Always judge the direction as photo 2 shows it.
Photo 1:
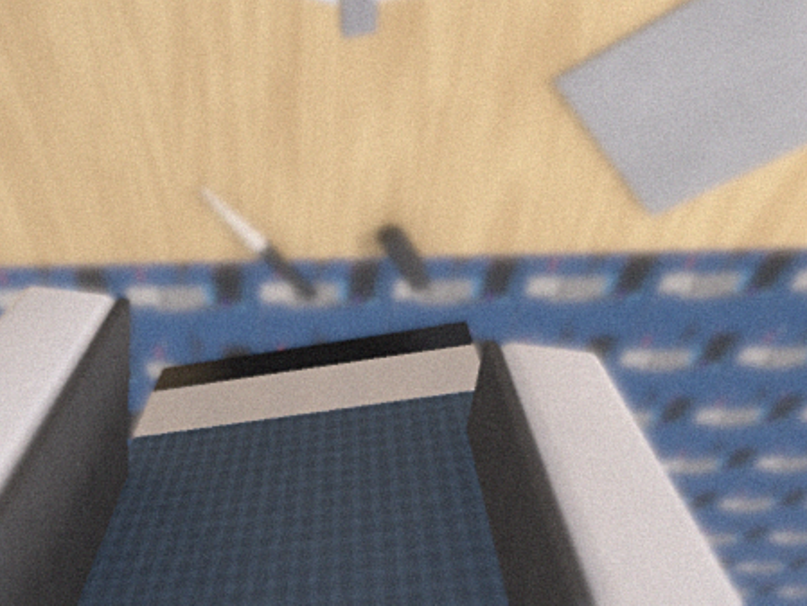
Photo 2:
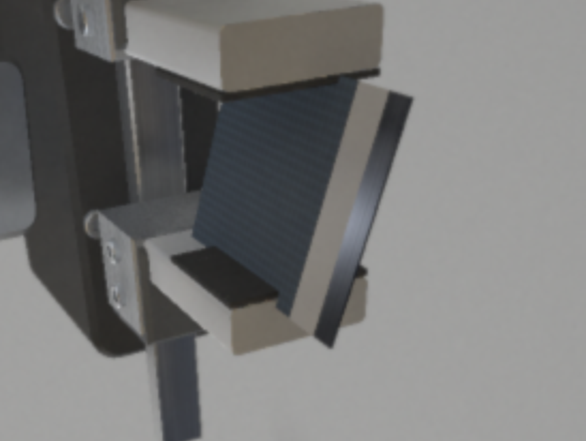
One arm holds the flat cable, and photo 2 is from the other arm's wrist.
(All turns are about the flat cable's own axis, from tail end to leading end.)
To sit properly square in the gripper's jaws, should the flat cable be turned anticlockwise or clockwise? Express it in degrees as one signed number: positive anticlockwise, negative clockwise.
18

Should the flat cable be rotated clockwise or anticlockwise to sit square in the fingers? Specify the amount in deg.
Anticlockwise, 18 degrees
